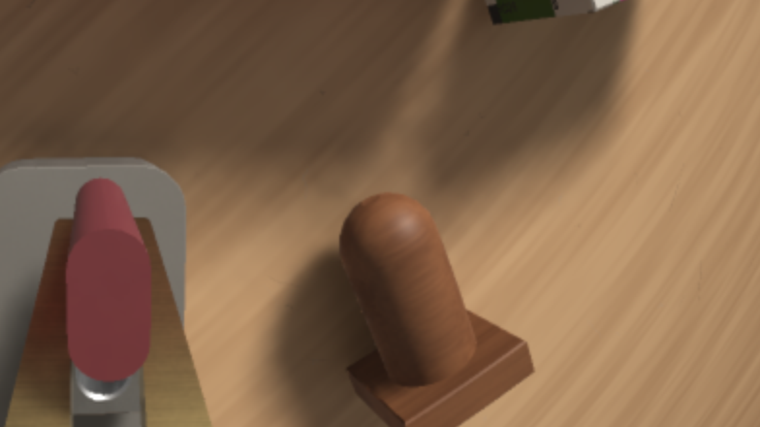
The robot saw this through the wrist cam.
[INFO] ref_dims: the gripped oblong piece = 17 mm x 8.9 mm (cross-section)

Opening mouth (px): x=103, y=355
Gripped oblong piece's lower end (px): x=100, y=225
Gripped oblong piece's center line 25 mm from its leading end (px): x=103, y=254
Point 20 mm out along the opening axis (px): x=112, y=398
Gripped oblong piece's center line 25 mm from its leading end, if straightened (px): x=112, y=256
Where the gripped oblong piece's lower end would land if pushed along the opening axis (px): x=99, y=223
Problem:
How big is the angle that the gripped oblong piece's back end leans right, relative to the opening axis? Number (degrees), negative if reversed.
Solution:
-3
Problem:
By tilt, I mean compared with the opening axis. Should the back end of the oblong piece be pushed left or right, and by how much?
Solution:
Right, 3°
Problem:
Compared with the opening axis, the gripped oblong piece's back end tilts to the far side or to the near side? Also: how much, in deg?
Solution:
Near side, 1°
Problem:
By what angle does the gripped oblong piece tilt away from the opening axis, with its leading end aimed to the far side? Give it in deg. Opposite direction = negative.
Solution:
1
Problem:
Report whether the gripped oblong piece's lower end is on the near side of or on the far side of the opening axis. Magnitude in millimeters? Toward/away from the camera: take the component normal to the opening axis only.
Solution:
Near side, 24.8 mm
